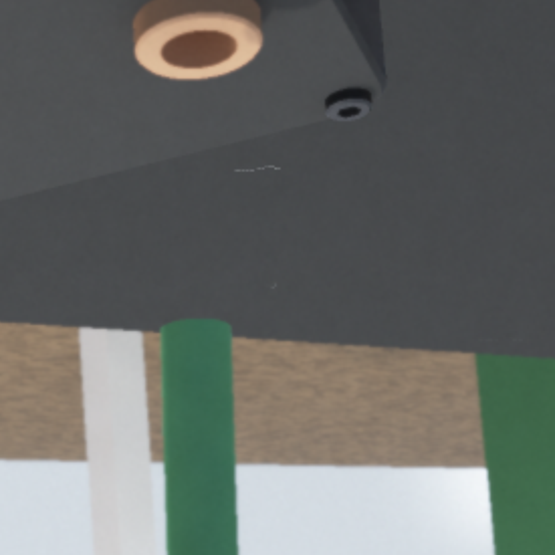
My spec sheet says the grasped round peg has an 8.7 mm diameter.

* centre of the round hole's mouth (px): [198, 49]
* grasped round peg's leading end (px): [195, 329]
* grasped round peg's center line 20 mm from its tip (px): [200, 490]
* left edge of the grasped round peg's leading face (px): [160, 331]
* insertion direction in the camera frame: [-0.06, -0.99, 0.10]
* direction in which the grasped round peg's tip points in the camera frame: [-0.02, -0.99, 0.12]
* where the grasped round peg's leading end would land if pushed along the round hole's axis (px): [178, 94]
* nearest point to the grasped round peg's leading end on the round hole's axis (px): [217, 301]
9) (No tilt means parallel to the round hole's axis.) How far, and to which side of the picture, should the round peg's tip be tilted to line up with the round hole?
2° to the left
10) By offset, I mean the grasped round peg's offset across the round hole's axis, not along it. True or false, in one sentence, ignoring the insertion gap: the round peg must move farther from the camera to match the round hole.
False, it must not move farther from the camera.
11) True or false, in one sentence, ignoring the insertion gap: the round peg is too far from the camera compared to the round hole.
True, it is too far from the camera.
